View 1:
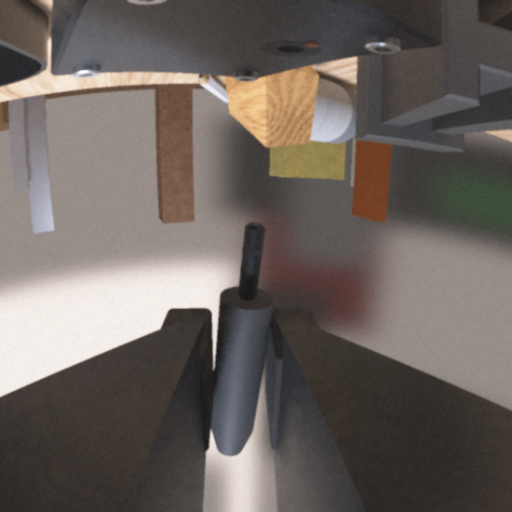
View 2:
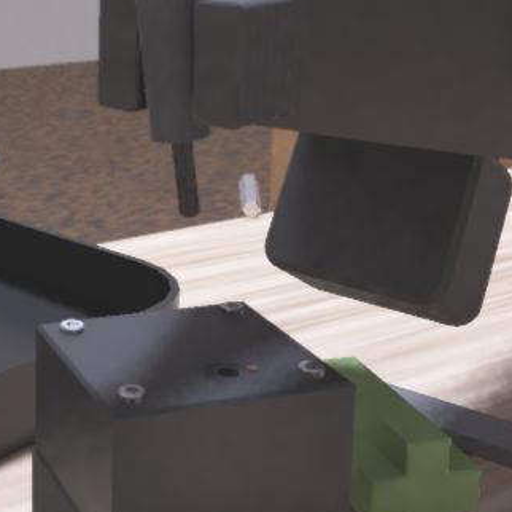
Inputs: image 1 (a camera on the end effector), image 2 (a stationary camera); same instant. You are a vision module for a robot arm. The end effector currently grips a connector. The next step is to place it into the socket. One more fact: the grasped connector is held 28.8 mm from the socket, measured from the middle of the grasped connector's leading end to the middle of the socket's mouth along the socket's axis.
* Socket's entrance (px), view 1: (291, 49)
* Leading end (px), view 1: (255, 224)
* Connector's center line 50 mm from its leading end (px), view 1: (230, 435)
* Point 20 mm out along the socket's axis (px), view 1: (289, 175)
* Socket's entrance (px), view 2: (228, 373)
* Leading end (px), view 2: (190, 215)
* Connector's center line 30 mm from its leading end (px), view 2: (170, 41)
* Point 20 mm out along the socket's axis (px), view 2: (232, 263)
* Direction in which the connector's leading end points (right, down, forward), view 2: [0.13, 0.98, 0.18]
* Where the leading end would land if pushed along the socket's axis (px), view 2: (185, 376)
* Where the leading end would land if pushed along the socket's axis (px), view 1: (256, 57)
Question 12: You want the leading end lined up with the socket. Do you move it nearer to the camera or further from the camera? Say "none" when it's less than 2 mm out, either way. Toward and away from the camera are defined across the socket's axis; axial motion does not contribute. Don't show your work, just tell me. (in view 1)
Nearer
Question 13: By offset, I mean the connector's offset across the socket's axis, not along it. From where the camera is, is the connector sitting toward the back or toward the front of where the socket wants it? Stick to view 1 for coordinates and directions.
back
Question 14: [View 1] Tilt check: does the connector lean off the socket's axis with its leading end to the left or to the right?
Right
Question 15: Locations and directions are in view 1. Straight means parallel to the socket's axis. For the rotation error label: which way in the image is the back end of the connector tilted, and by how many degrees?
Left, 5.6°
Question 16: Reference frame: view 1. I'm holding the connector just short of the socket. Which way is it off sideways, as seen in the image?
Left.
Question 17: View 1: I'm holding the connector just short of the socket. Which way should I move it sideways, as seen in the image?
Right.
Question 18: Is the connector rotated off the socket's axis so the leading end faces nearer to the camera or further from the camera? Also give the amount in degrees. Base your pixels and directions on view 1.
Nearer, 5.3 deg
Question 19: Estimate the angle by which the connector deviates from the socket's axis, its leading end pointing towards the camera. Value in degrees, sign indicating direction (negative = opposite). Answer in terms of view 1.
5.3
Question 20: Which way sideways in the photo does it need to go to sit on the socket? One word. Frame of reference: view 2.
right
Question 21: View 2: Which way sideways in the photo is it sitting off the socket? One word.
left
